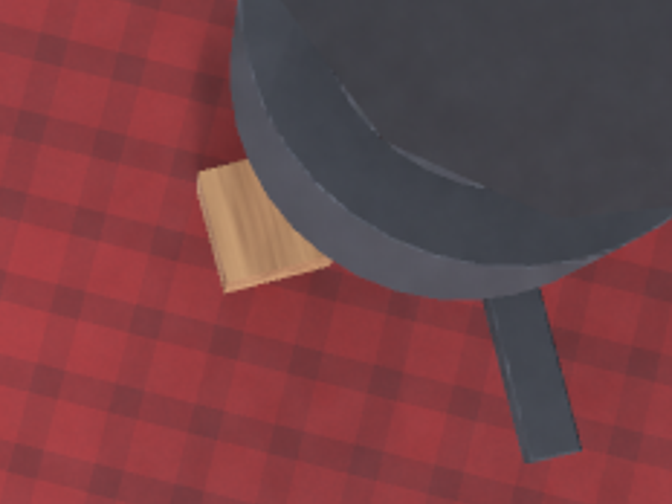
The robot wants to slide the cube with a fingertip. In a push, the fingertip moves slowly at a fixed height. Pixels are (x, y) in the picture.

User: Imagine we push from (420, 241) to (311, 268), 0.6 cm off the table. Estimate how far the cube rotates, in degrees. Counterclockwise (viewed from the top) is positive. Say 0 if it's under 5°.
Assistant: -21
